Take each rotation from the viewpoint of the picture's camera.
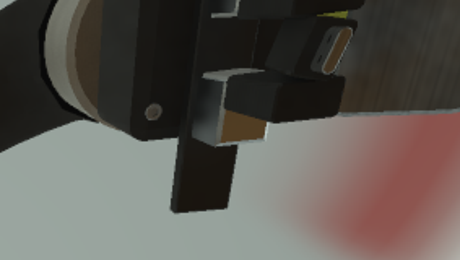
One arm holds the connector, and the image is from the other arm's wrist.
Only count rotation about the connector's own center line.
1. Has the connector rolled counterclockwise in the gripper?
no
